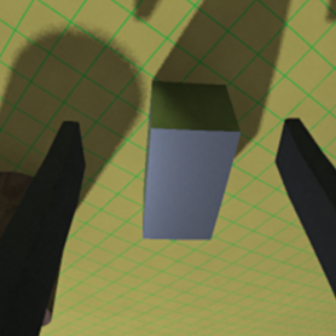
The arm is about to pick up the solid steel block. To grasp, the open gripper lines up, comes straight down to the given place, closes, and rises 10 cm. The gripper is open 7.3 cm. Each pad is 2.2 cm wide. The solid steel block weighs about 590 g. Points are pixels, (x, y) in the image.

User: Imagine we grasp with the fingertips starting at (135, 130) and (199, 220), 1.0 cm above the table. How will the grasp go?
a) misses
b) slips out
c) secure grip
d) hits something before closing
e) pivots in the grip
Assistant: d
